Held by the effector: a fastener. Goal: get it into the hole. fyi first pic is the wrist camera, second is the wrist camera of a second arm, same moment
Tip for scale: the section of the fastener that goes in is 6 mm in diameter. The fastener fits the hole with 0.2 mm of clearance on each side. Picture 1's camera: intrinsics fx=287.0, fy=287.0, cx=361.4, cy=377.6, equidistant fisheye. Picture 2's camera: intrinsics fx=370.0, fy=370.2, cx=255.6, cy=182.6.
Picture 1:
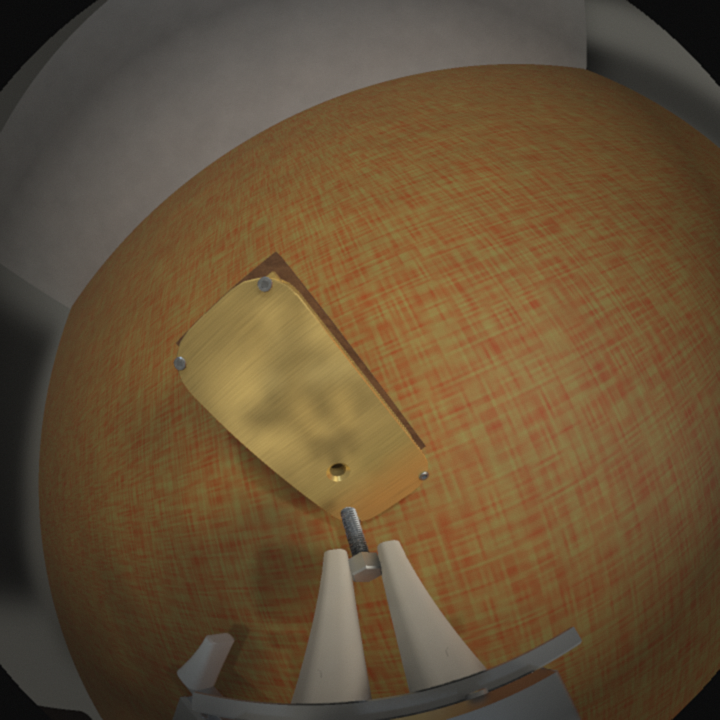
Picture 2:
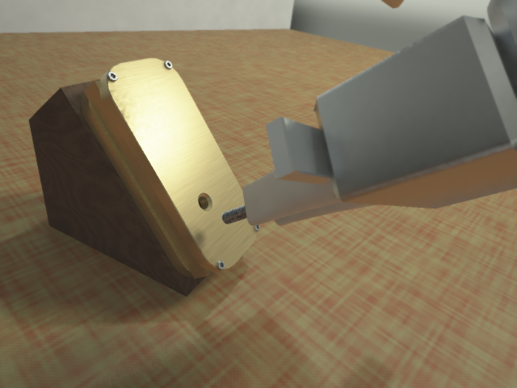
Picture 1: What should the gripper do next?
Shift the fastener 10.8 mm towards the camera. Then guide it straight in.
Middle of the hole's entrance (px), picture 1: (338, 472)
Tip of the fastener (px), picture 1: (347, 511)
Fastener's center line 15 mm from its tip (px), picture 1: (357, 542)
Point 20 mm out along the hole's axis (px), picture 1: (348, 510)
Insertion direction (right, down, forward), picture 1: [-0.22, -0.36, 0.91]
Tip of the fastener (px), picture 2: (225, 218)
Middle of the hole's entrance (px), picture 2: (205, 202)
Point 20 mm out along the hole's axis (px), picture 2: (235, 189)
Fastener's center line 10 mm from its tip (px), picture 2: (242, 212)
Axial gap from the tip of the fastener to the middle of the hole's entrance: 11.3 mm
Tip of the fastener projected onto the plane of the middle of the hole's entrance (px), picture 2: (208, 224)
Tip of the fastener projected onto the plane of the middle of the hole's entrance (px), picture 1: (342, 491)

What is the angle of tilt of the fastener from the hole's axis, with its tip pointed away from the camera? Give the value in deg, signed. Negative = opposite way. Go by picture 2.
-1.4
